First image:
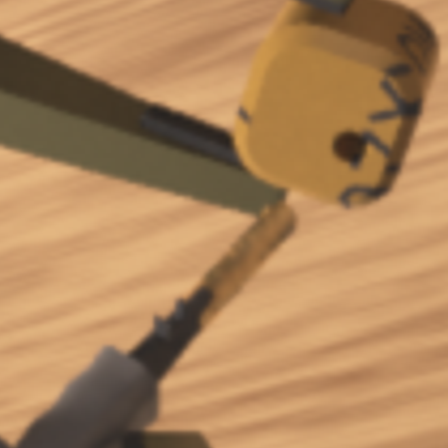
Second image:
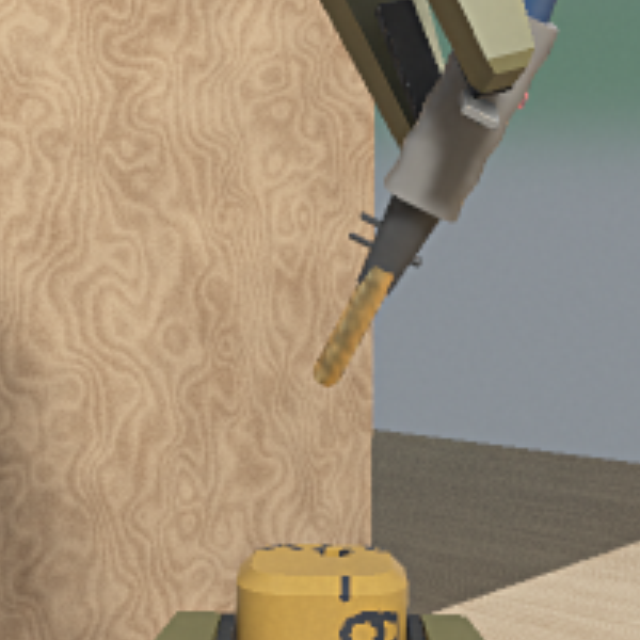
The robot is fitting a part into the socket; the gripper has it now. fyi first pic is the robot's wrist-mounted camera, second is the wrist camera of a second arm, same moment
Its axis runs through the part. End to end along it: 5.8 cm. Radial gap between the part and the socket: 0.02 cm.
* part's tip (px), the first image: (287, 212)
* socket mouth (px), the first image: (350, 147)
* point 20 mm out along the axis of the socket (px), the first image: (315, 228)
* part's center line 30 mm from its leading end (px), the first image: (99, 416)
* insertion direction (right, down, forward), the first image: [0.30, -0.42, 0.86]
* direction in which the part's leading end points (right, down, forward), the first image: [0.63, -0.61, 0.47]
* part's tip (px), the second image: (322, 381)
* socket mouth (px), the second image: (334, 552)
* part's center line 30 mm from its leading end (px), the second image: (439, 164)
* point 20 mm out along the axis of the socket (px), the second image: (336, 395)
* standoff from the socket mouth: 22.1 mm
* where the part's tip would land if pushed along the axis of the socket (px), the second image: (320, 558)
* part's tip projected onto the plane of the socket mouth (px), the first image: (328, 124)
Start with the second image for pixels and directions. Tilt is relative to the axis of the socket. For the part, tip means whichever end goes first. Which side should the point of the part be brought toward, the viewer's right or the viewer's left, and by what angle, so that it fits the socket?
The viewer's right, 25°
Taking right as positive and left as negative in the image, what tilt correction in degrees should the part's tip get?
25°
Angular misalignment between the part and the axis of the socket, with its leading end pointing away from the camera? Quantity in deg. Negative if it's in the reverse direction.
19
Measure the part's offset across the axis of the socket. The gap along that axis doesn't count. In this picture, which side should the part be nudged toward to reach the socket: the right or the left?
It should be nudged toward the right.
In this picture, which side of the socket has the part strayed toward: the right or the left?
It has strayed toward the left.
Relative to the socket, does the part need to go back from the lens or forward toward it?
Back from the lens, 3.1 mm.
